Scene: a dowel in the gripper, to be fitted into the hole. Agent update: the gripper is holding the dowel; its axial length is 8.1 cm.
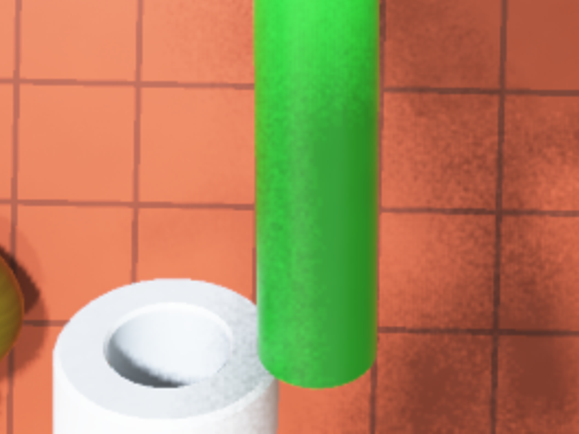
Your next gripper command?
Swing the dowel's rear end 2.6° to the right, pivoting on its tip. Move the dowel 10.4 mm to the left and 0.6 mm away from the viewer. Then guide it straight in.
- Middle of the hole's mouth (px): [168, 343]
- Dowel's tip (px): [317, 347]
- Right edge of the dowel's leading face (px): [376, 346]
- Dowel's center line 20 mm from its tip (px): [316, 79]
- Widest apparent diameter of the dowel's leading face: 119 px
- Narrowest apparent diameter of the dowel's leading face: 78 px
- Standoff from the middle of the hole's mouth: 0.3 mm
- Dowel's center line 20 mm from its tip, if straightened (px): [329, 79]
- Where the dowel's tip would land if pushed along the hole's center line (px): [316, 351]
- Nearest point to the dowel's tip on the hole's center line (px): [168, 339]
